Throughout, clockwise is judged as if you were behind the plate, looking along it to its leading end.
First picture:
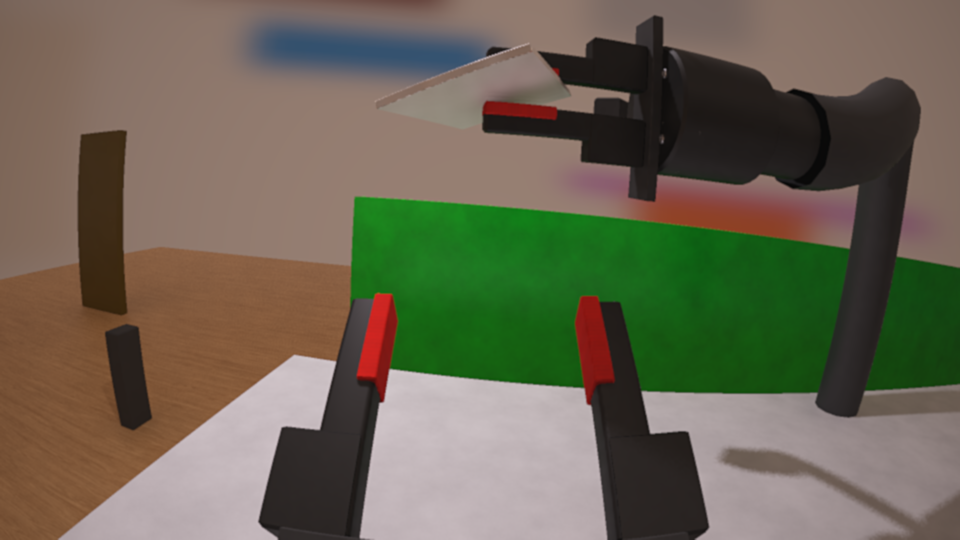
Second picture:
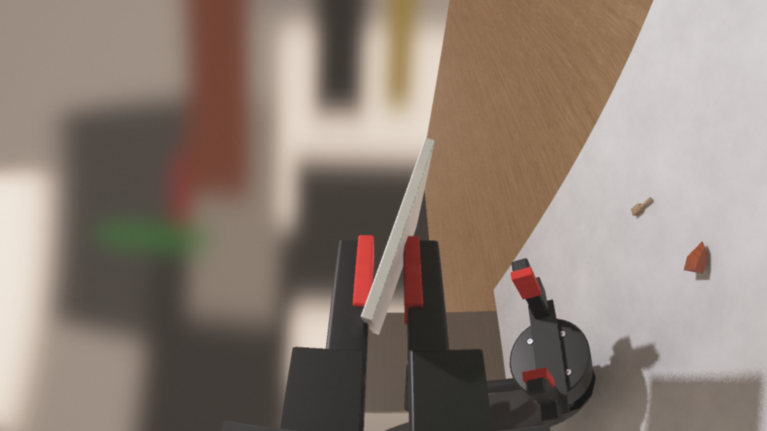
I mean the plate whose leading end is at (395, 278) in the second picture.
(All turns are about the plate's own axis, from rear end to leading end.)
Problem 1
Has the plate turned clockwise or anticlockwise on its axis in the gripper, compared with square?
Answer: Clockwise

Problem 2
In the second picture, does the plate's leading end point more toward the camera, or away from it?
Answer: Away

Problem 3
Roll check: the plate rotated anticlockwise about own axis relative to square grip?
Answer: No
